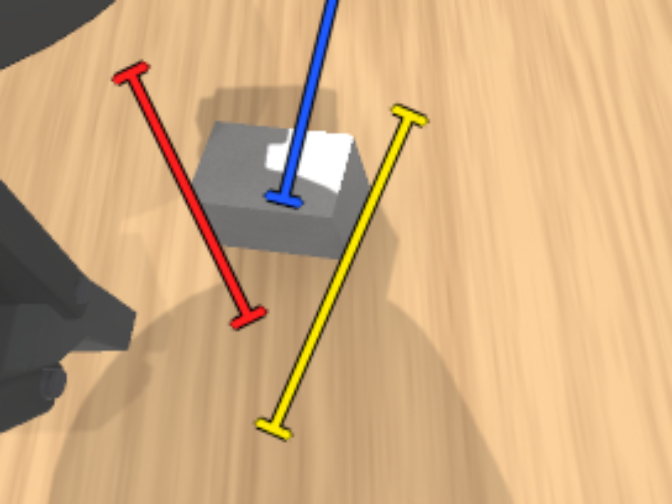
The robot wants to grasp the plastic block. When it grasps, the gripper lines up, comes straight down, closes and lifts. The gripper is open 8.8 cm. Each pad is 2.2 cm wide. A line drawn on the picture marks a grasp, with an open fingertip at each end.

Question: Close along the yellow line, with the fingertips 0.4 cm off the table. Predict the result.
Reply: It's held firmly, and lifts cleanly.
